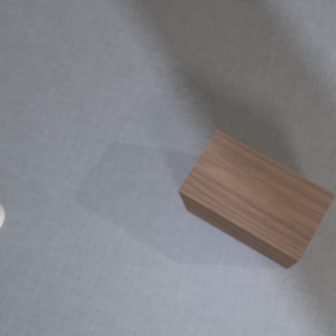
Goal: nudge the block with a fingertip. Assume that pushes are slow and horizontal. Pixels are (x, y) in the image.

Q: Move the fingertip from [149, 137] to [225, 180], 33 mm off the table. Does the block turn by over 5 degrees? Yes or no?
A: No

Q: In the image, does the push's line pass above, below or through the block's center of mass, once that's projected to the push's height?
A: Through it

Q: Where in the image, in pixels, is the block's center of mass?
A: [254, 203]
